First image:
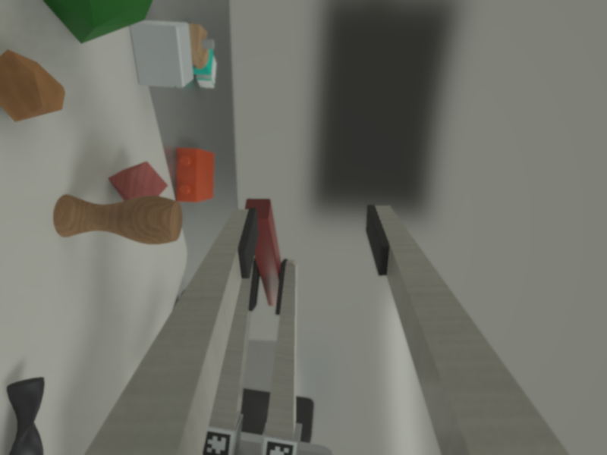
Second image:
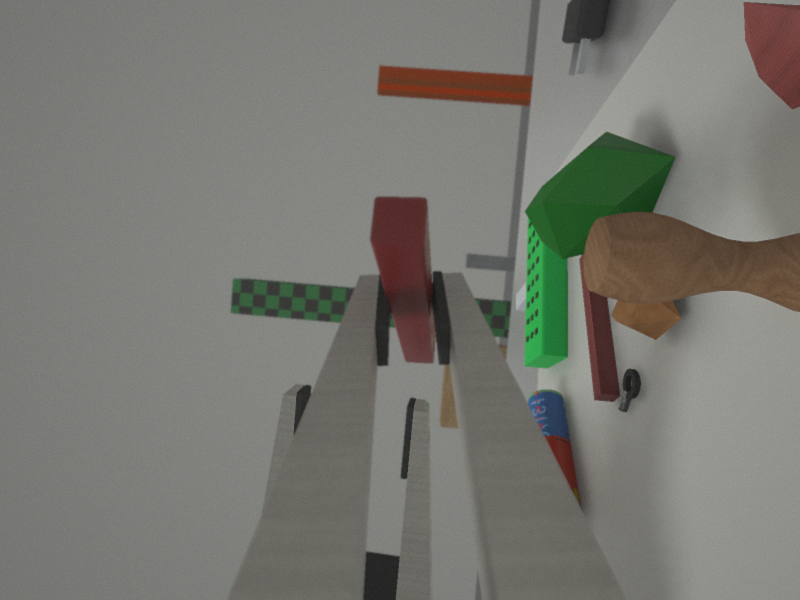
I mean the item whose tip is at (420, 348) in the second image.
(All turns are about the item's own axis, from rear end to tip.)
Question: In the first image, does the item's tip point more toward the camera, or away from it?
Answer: toward

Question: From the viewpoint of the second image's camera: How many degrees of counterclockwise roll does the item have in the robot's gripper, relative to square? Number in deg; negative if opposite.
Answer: -6

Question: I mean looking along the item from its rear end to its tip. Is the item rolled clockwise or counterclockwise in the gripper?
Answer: clockwise
